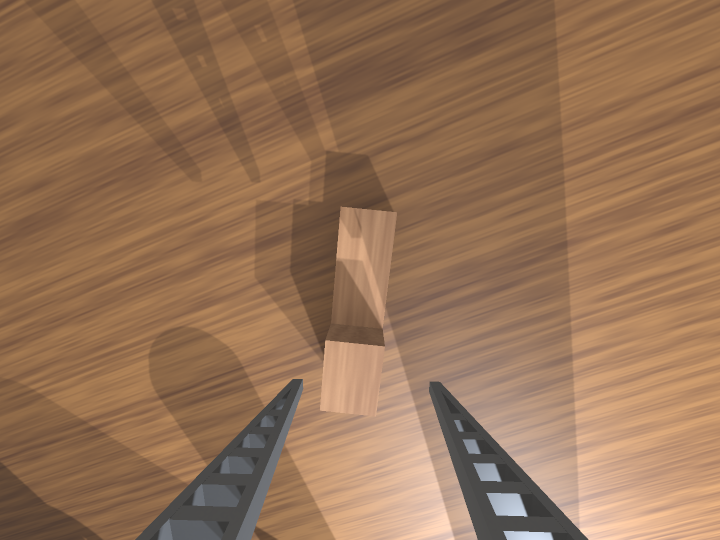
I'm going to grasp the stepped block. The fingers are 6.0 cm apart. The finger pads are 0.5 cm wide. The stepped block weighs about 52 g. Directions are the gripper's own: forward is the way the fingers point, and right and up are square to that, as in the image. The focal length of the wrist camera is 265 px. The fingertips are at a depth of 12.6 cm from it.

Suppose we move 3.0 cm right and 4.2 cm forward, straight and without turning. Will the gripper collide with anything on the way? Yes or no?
Yes

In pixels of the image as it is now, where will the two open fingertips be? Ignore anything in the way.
(366, 342) and (462, 344)

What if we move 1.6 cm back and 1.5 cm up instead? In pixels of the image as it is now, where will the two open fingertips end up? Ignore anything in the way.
(292, 375) and (440, 378)

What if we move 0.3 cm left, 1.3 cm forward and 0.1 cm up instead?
(302, 366) and (417, 368)

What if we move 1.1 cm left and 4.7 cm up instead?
(275, 289) and (411, 290)
